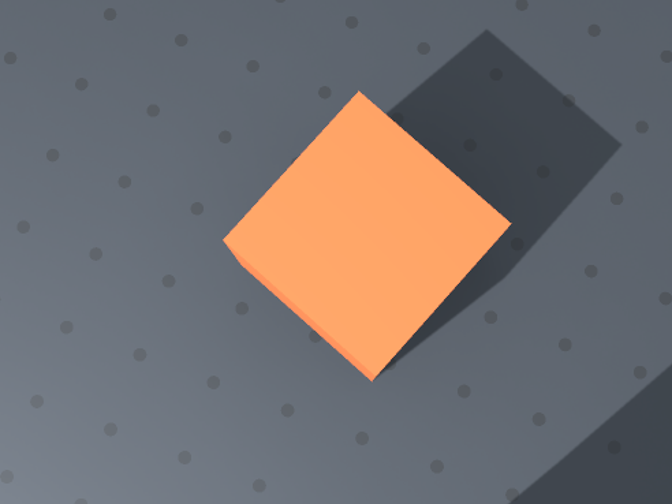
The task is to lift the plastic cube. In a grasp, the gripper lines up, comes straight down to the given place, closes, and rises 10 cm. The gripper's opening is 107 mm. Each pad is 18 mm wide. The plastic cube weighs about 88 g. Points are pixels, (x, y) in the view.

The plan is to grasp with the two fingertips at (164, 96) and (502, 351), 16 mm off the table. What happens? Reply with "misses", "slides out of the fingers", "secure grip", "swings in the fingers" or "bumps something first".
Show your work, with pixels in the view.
Way in: clear.
The fingers overlap it by 30 mm from their tips.
Width at the pads: 45 mm
Once gripped, the pads press on it head-on.
Weight: about 88 g
Center of mass: (365, 246), 1 mm horizontally from the middle of where it's gripped
The pads can hold that.
Answer: secure grip
